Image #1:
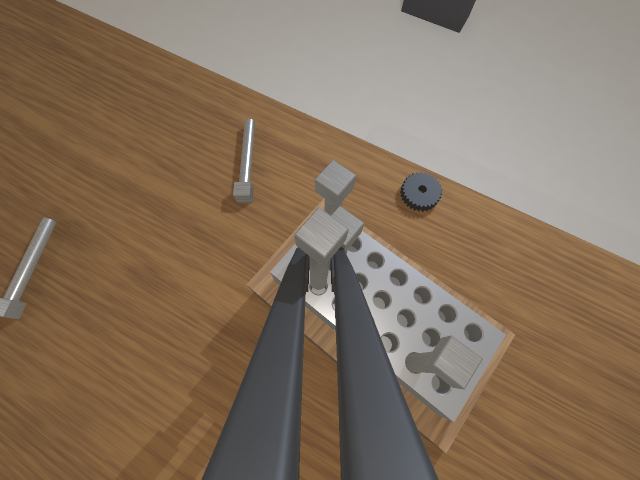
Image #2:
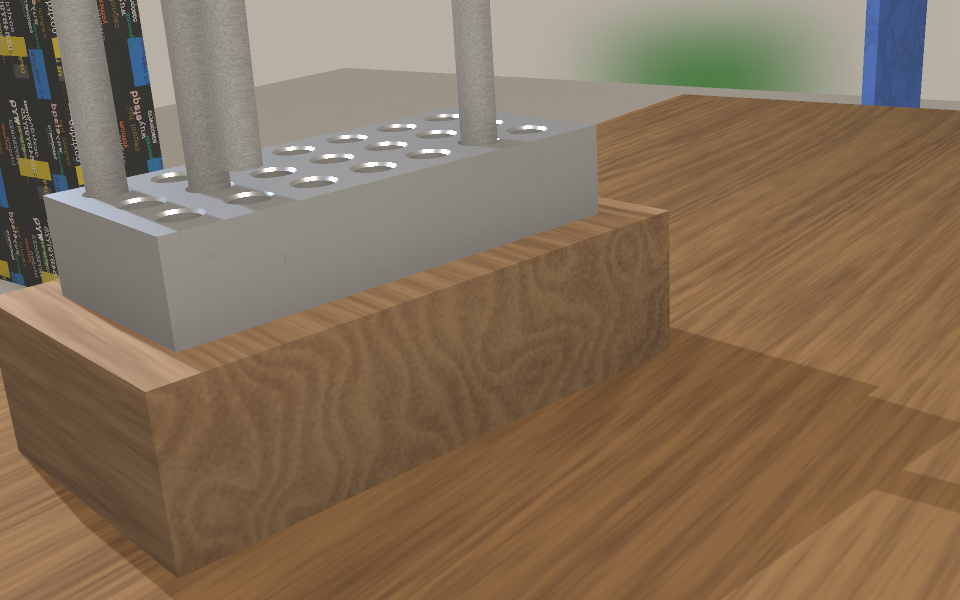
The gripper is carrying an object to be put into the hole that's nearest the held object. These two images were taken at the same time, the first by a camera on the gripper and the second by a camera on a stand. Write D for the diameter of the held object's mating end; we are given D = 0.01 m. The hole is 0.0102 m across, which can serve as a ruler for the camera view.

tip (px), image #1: [318, 281]
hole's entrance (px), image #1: [318, 285]
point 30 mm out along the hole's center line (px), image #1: [318, 273]
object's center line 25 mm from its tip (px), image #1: [319, 271]
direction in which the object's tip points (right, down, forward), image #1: [-0.02, 0.34, 0.94]
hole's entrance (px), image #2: [249, 197]
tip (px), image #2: [240, 166]
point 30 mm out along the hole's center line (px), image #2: [231, 66]
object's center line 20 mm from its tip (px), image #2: [230, 78]
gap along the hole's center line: 7.3 mm
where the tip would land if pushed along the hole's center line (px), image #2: [245, 197]
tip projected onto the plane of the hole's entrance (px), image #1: [318, 284]

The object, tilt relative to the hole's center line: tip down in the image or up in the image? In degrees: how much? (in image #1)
1 degree up

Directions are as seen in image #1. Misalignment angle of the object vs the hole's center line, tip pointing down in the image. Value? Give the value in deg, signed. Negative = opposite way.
-1

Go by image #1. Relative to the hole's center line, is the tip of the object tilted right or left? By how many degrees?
1 degree left

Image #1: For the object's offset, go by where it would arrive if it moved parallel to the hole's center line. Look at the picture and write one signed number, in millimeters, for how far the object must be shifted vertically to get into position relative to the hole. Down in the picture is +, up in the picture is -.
+1.0 mm

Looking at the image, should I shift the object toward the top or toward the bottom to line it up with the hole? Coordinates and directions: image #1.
Shift it toward the bottom of the image.
